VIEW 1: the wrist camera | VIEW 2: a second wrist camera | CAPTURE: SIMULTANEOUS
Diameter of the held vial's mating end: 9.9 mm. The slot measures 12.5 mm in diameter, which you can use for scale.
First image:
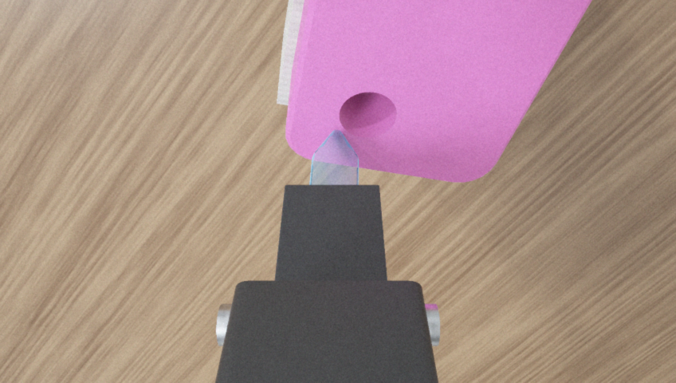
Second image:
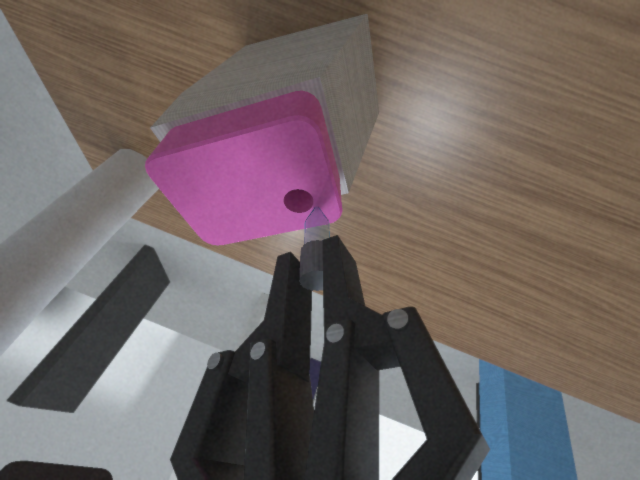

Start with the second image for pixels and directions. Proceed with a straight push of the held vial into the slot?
No. Move the held vial 8 mm left and 3 mm closer to the camera. Then slide it straight in.
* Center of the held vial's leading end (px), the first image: (336, 133)
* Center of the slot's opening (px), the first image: (367, 115)
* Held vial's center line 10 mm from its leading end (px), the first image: (335, 165)
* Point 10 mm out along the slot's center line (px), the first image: (369, 146)
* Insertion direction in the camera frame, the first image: [0.00, -0.73, 0.69]
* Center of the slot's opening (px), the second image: (298, 201)
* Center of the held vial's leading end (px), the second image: (316, 208)
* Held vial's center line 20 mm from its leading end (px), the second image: (317, 244)
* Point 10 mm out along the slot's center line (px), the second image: (297, 217)
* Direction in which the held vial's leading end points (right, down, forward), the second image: [-0.01, -0.75, 0.67]
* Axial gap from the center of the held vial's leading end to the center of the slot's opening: 0 mm
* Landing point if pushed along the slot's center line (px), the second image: (316, 208)
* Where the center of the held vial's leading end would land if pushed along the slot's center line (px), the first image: (336, 133)
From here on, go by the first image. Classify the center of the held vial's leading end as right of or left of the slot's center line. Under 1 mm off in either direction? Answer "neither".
Left
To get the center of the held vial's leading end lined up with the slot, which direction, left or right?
Right
